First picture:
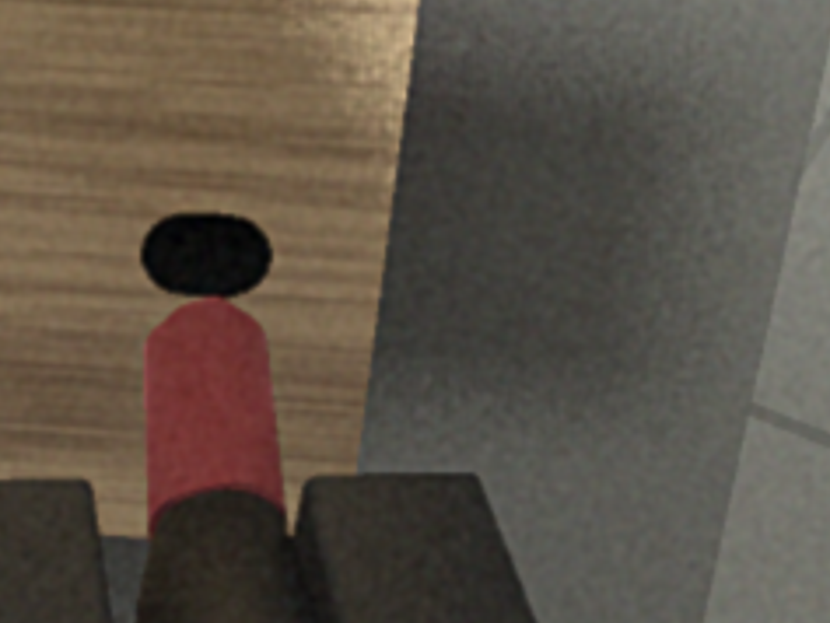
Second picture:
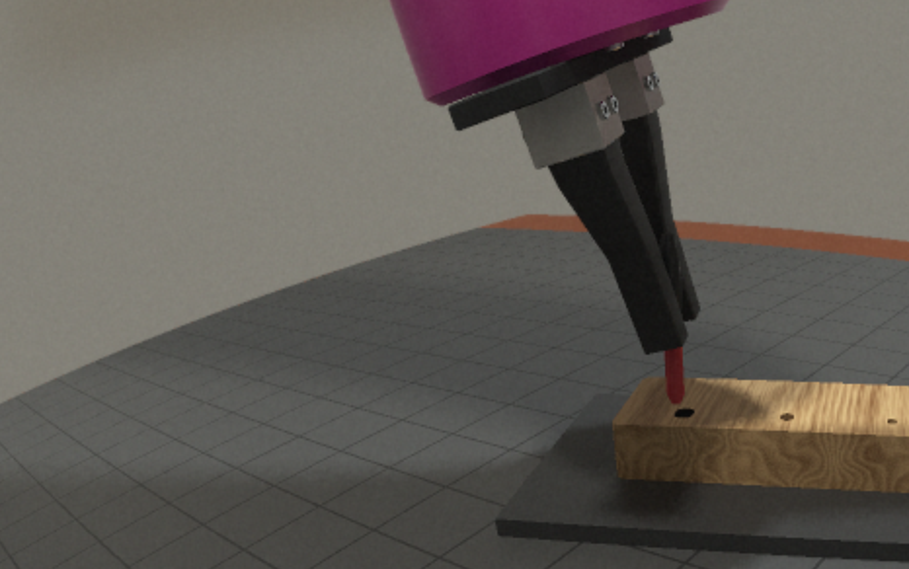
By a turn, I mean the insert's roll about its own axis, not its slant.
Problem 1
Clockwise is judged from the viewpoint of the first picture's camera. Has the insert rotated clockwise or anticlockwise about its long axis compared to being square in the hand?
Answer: anticlockwise

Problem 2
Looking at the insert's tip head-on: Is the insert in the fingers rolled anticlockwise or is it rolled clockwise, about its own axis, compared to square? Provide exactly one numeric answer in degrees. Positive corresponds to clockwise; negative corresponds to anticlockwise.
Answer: 21

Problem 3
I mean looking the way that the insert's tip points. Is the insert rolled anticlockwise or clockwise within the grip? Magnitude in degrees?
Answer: anticlockwise, 21°
